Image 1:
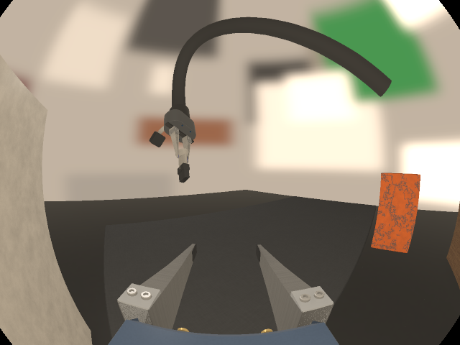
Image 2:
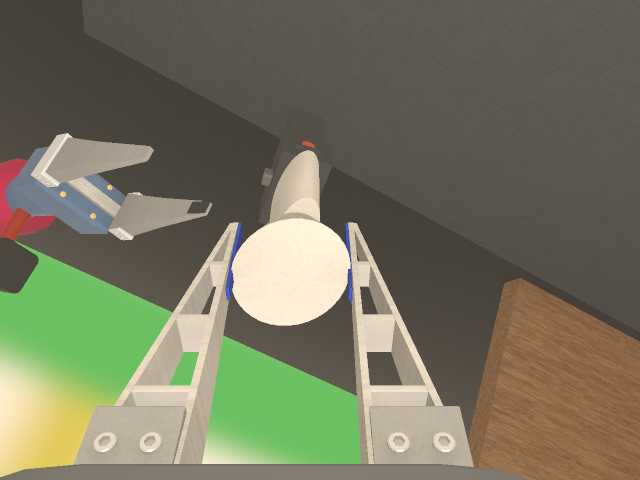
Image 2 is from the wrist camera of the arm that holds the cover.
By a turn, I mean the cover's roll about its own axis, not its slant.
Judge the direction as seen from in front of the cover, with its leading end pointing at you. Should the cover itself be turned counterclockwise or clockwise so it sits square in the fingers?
Clockwise

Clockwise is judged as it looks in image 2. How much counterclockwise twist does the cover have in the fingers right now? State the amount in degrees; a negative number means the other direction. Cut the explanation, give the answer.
-19

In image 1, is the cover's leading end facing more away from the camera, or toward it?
Toward

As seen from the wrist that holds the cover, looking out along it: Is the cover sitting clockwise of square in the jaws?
Yes
